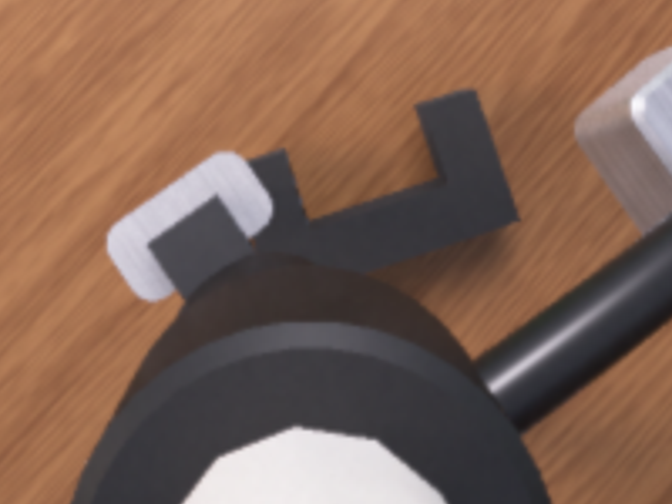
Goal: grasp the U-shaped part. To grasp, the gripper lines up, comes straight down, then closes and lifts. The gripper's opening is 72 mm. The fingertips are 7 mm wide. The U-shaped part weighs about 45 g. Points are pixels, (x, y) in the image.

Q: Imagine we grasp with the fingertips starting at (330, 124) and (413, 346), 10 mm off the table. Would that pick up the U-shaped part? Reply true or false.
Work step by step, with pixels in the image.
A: Way in: clear.
The fingers overlap it by 13 mm from their tips.
Width at the pads: 16 mm
Once gripped, the pads press on it head-on.
Weight: about 45 g
Center of mass: (376, 204), 9 mm horizontally from the middle of where it's gripped
The pads can hold that.
Answer: true
